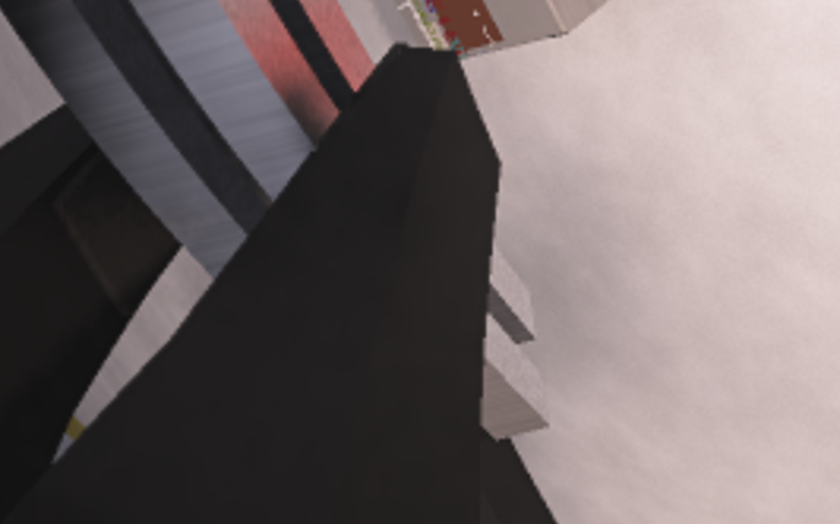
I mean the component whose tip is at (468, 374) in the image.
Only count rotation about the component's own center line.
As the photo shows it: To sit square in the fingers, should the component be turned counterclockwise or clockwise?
Clockwise
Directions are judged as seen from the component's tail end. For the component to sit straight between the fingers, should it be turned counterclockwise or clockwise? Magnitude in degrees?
22 degrees clockwise
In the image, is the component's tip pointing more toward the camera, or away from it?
Away
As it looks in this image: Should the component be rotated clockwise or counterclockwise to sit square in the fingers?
Clockwise
